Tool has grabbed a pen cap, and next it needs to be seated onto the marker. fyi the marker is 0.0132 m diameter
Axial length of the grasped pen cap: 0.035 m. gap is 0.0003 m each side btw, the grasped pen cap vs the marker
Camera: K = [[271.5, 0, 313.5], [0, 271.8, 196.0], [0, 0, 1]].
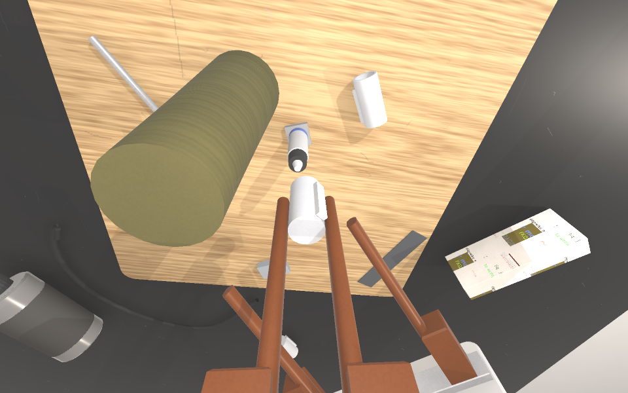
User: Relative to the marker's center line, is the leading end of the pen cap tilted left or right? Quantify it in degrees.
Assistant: 0°
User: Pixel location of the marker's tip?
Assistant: (297, 168)
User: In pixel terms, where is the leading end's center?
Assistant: (305, 188)
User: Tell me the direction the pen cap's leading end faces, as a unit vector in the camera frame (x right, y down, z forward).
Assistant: [-0.04, -0.56, 0.83]
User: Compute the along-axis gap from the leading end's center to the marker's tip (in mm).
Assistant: 23.1
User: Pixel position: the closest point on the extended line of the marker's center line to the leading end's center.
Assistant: (296, 188)
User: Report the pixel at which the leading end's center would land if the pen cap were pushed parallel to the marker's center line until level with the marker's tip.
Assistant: (305, 169)
